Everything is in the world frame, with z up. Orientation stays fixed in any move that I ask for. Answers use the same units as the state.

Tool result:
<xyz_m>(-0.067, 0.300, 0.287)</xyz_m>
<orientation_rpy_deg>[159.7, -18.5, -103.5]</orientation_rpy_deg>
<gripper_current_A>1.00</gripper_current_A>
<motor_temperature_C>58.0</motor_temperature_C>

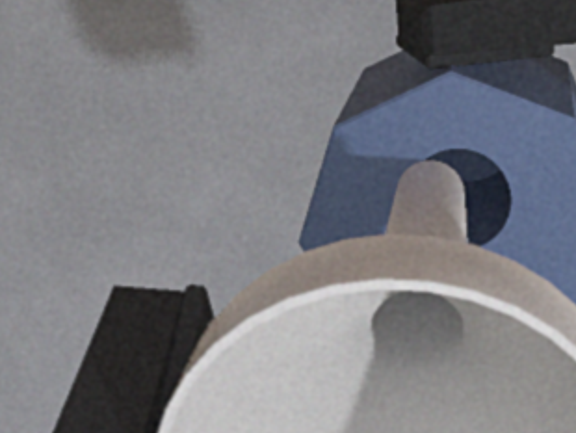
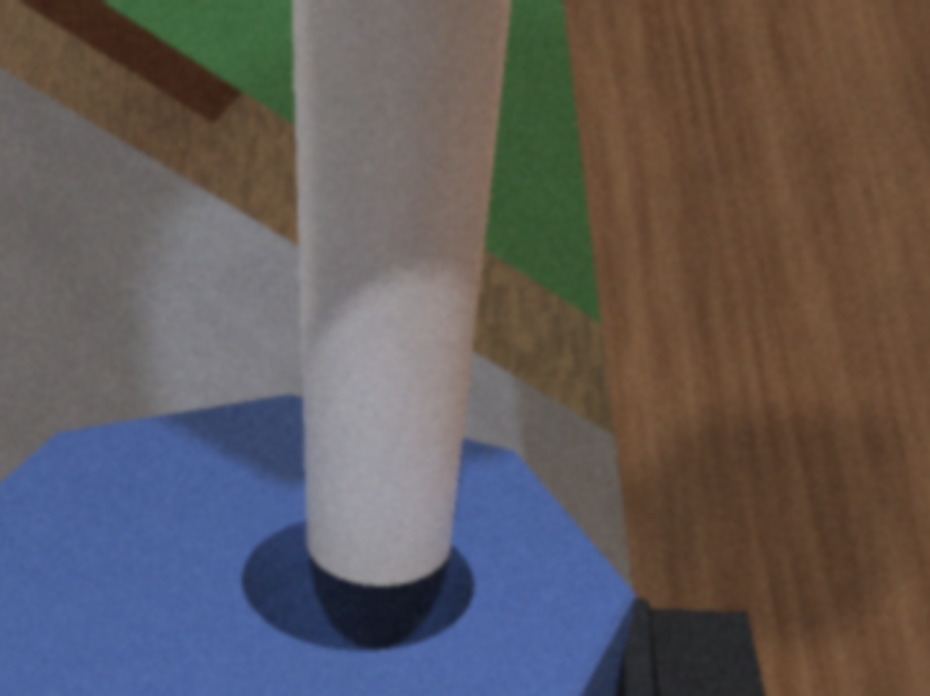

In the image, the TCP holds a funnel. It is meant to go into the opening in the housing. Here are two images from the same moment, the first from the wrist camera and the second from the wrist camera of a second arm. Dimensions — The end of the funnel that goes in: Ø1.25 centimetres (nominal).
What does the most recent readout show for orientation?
[159.7, -18.5, -103.5]

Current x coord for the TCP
-0.067 m
